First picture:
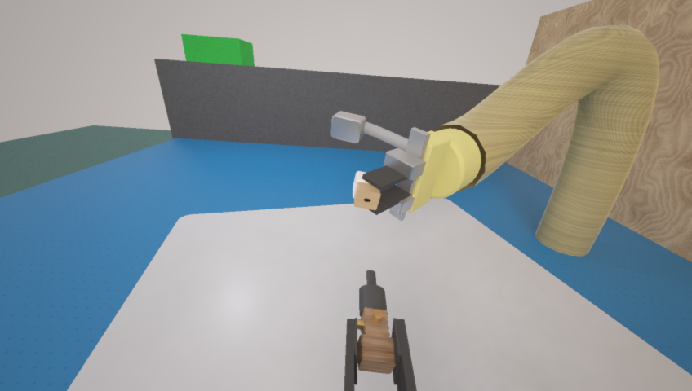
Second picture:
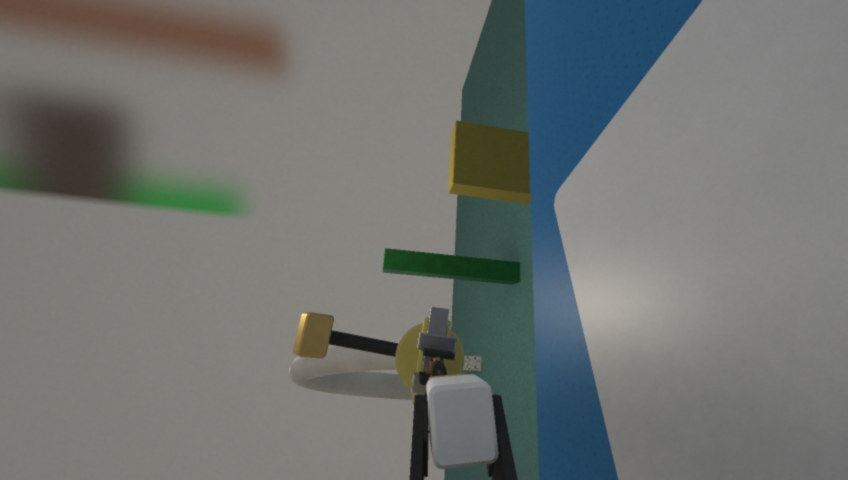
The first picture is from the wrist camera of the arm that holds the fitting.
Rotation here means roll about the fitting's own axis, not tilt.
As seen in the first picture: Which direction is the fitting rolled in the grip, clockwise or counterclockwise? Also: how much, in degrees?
Clockwise, 12.1°
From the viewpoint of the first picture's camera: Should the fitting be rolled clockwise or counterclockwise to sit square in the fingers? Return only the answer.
Counterclockwise
